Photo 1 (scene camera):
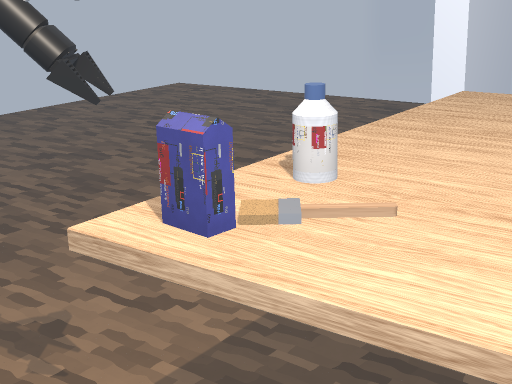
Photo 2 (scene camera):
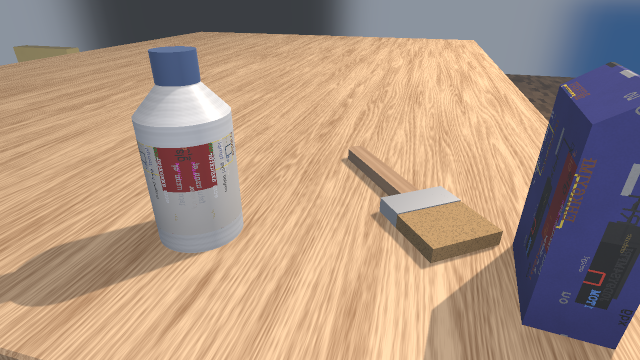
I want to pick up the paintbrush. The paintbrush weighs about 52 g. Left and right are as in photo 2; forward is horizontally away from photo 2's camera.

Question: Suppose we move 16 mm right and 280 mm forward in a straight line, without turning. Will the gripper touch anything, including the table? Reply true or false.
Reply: false
